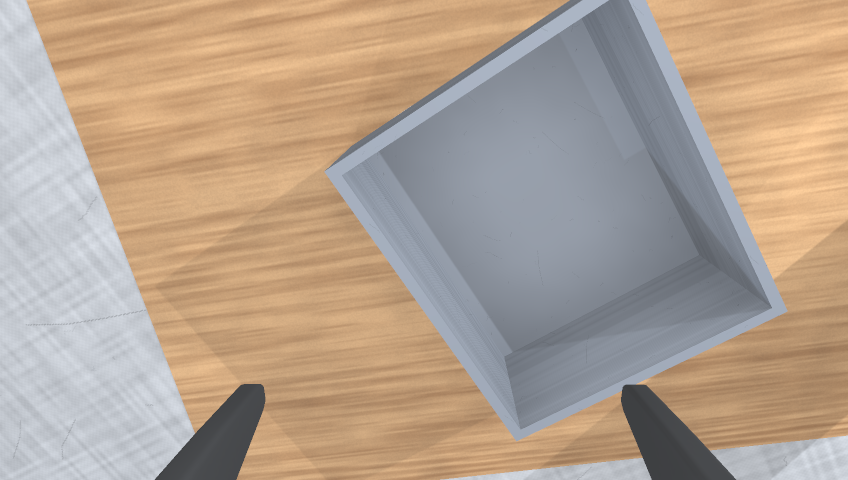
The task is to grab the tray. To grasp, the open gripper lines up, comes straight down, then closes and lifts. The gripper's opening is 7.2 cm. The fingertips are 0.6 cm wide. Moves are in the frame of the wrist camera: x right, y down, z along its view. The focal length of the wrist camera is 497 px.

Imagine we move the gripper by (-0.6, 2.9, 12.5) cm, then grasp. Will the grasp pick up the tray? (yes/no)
no

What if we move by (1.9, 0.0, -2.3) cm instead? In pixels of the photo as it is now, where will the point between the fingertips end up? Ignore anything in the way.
(569, 439)

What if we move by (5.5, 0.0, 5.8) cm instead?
(607, 337)
